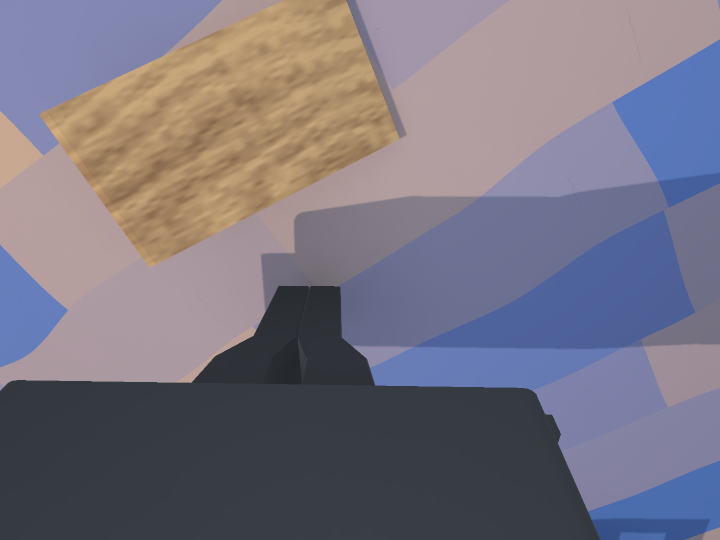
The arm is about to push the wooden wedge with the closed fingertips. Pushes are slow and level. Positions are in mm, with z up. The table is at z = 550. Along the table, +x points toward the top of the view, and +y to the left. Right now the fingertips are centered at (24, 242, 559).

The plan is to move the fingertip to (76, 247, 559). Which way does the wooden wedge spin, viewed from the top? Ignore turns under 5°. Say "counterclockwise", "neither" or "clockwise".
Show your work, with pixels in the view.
The push goes from (311, 313) to (283, 155).
In the view, it goes mostly up.
The center of mass is at (213, 139).
The push's line passes right of the center of mass.
Pushing up, right of the center of mass, turns it counterclockwise.
Answer: counterclockwise

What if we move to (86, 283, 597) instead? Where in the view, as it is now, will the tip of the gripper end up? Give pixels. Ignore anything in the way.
(53, 140)
